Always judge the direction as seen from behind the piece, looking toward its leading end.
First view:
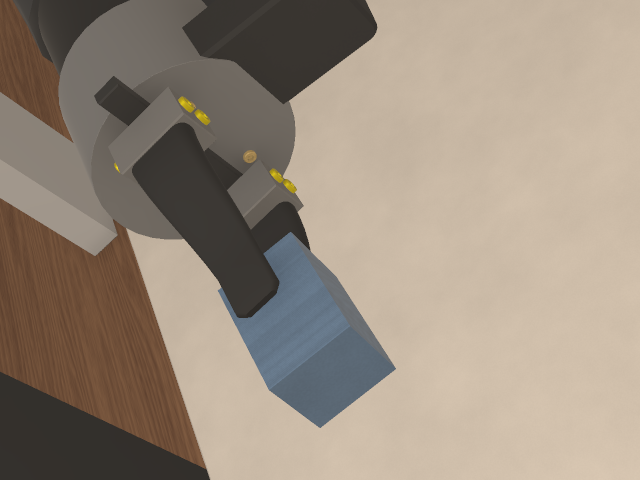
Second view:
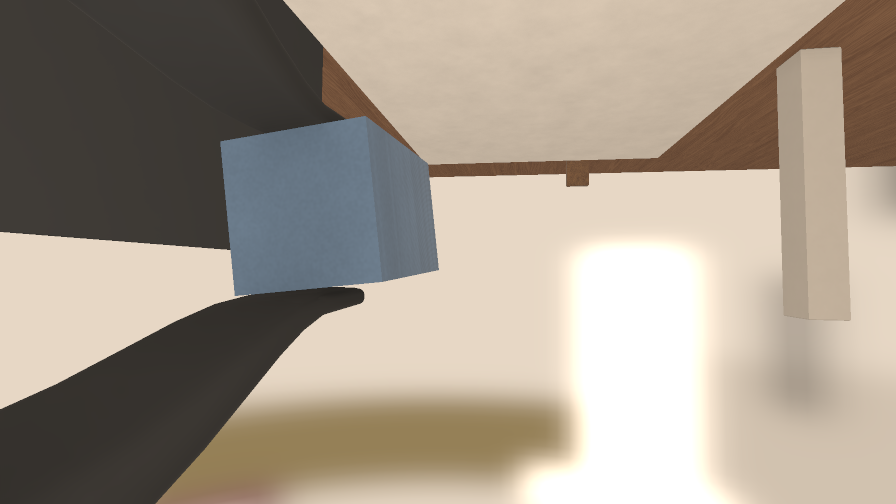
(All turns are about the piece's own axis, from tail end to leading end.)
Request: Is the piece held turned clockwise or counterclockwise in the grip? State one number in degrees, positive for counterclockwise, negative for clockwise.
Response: 6

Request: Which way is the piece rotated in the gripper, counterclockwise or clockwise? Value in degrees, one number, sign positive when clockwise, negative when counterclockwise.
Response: -6
